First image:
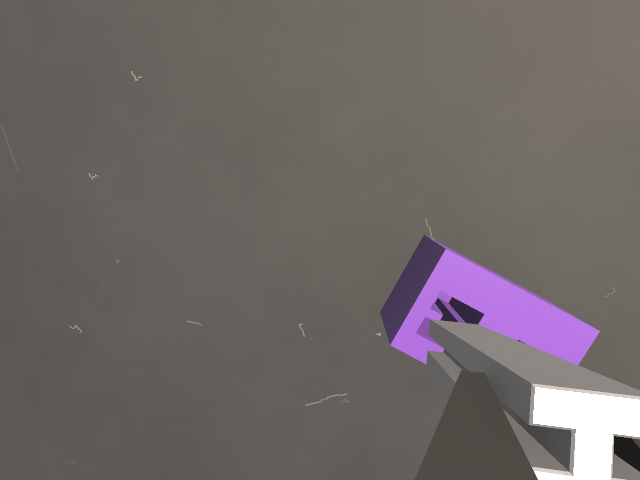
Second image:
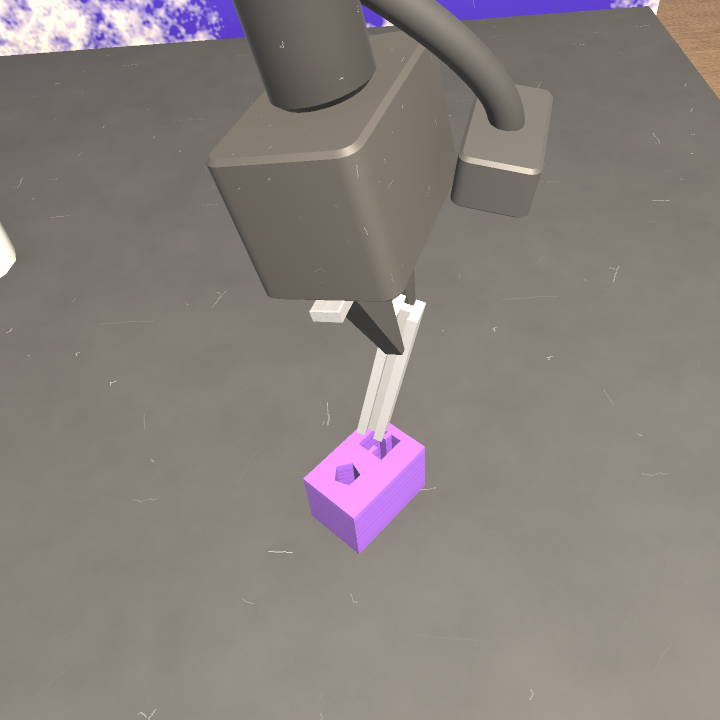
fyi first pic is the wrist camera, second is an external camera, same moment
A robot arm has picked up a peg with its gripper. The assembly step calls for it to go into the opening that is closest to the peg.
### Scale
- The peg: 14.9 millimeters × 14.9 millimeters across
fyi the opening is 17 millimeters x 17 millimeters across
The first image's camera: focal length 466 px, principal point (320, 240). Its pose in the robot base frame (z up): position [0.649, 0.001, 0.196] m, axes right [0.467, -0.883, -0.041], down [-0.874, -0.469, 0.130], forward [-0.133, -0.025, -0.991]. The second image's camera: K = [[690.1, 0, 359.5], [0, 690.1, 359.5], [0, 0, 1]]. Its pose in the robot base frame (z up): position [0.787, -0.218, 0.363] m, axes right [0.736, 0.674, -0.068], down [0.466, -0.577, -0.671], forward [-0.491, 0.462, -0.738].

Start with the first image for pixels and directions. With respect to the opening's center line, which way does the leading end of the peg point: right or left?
right
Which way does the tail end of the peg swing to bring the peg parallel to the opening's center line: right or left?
right
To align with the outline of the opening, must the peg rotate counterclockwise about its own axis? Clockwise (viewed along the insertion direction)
no
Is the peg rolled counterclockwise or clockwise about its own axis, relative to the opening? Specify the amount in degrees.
23° counterclockwise
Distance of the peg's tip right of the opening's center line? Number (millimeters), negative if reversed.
-2
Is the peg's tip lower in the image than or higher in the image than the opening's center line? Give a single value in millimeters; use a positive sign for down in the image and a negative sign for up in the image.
4
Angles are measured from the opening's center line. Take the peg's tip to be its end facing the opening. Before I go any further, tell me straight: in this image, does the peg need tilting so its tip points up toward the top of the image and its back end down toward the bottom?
Yes
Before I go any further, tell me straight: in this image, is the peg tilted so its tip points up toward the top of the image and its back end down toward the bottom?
No
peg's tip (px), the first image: (451, 345)
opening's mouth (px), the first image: (449, 323)
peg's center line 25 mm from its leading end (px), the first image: (468, 358)
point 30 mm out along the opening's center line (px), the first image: (475, 357)
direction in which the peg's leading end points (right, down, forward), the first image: [0.10, 0.08, 0.99]
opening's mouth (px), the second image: (379, 442)
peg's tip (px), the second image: (373, 427)
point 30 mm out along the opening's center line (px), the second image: (377, 409)
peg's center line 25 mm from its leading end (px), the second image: (380, 399)
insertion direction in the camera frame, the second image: [0.07, 0.67, 0.74]
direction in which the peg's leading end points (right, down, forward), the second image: [-0.15, 0.67, 0.73]
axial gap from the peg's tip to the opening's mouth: 11 mm
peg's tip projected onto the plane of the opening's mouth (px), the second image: (374, 438)
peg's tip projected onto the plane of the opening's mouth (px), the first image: (444, 334)
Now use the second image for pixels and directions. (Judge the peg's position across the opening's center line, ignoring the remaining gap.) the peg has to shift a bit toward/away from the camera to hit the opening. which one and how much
toward, 3 mm
